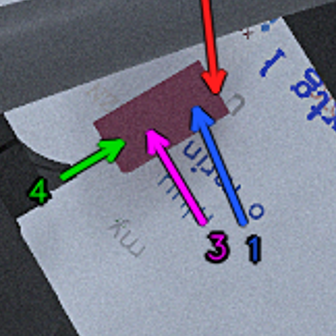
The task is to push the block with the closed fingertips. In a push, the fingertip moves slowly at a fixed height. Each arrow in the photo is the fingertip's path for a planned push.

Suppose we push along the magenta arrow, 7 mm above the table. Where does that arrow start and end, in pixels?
From (202, 222) to (150, 133)

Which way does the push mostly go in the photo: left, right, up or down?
up

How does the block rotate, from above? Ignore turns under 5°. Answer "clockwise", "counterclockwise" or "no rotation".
clockwise
